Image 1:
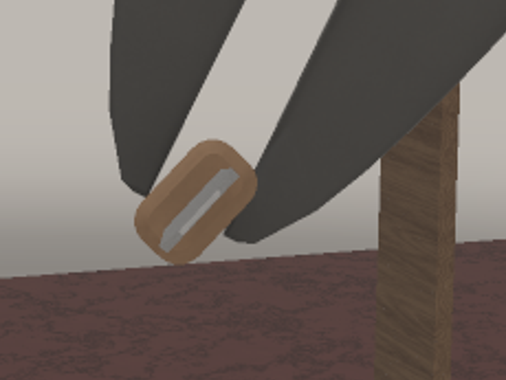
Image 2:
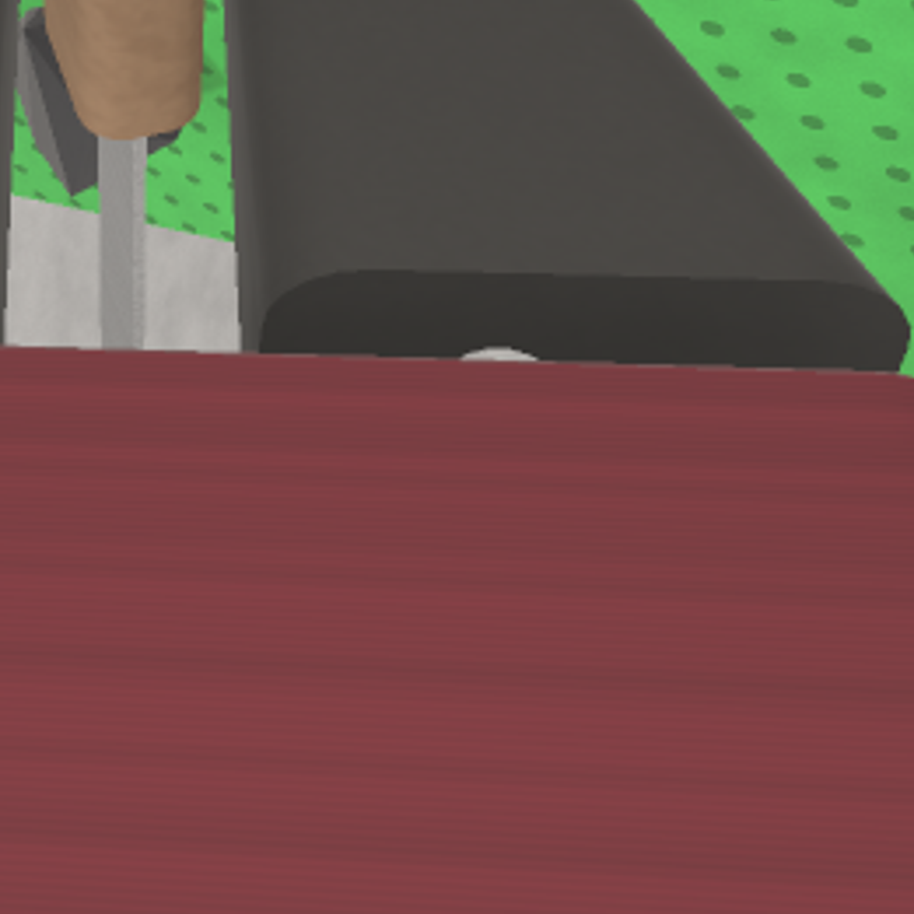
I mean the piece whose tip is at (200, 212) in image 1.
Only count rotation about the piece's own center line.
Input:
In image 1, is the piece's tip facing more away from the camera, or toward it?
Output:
toward
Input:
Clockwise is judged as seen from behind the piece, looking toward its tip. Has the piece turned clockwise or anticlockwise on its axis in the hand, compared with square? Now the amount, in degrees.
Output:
anticlockwise, 17°
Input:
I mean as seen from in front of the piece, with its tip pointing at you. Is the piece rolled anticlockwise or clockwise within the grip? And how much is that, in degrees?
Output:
clockwise, 17°
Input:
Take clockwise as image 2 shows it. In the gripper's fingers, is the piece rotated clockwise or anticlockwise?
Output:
anticlockwise
